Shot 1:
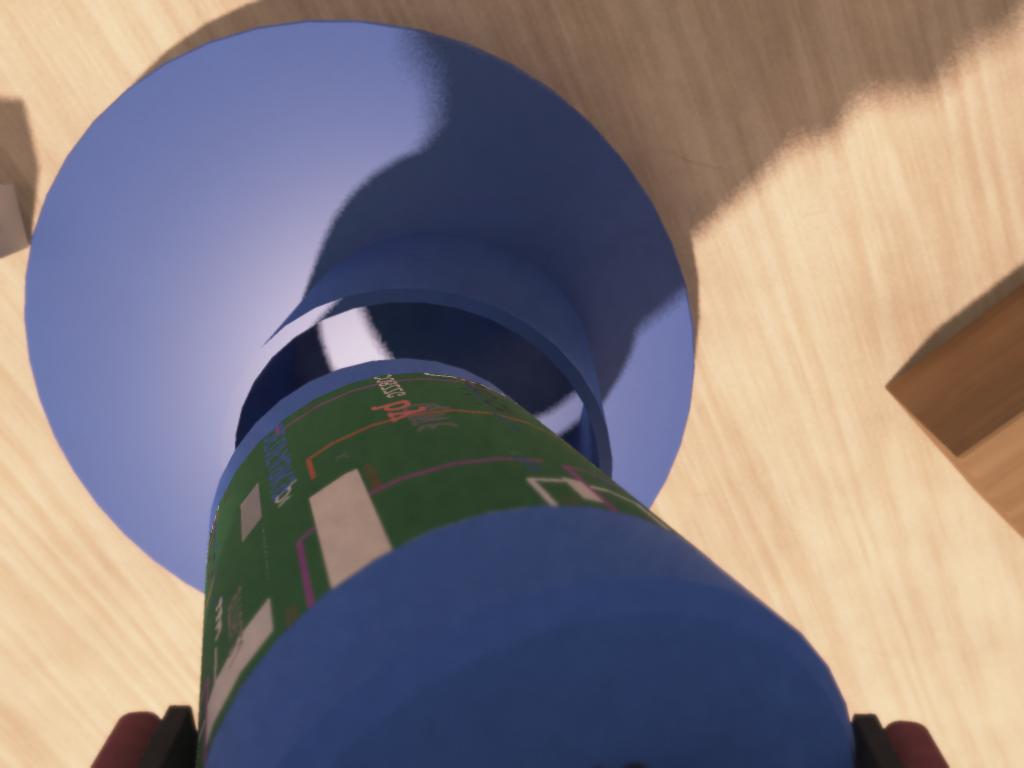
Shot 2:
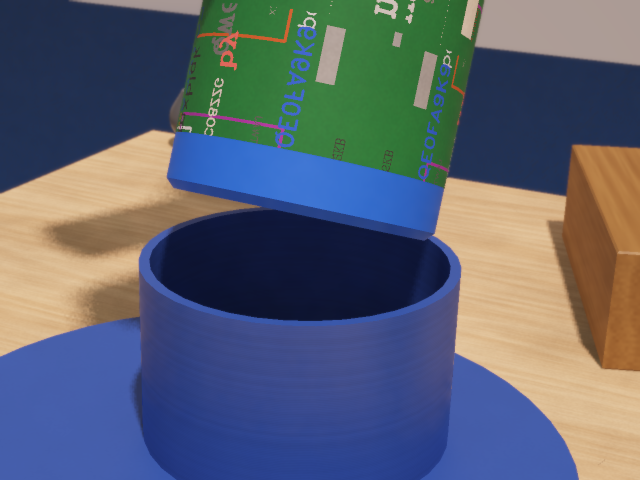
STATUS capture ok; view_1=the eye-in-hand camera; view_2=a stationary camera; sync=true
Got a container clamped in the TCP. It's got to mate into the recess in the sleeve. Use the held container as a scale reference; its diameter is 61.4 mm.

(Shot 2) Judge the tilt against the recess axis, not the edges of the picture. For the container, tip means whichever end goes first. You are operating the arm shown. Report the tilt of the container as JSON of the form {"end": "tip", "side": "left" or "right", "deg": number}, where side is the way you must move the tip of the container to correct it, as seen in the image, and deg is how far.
{"end": "tip", "side": "right", "deg": 10}
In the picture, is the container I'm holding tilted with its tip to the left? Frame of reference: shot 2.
Yes
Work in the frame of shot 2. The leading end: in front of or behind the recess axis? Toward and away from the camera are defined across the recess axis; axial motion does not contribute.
In front
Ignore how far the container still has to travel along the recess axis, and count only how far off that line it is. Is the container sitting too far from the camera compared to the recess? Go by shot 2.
No
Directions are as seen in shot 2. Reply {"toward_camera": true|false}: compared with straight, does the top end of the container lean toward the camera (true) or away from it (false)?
{"toward_camera": false}
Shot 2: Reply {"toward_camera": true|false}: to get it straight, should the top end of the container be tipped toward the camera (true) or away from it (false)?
{"toward_camera": true}
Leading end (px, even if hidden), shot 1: (392, 523)
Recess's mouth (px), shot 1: (417, 476)
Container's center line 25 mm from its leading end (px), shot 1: (425, 592)
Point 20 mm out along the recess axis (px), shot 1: (402, 536)
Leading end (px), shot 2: (299, 214)
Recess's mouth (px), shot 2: (300, 258)
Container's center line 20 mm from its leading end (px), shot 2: (317, 127)
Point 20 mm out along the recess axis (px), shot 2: (302, 176)
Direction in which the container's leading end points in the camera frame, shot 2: [-0.21, 0.98, 0.02]
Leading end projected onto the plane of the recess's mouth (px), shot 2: (297, 264)
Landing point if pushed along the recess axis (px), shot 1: (402, 488)
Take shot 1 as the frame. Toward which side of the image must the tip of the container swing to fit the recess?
Right
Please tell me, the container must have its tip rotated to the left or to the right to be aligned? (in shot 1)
To the right.
